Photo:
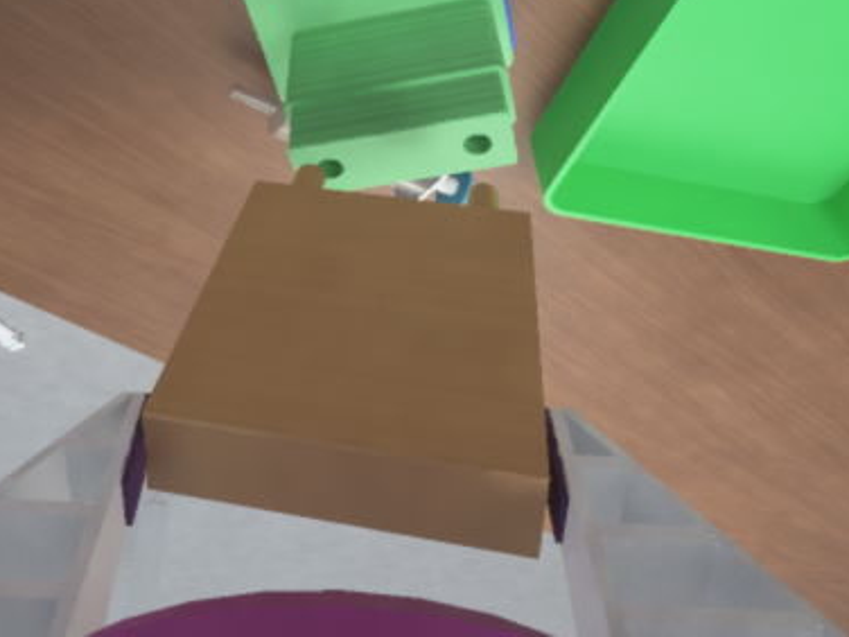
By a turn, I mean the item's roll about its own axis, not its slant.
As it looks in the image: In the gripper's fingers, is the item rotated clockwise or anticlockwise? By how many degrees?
0°
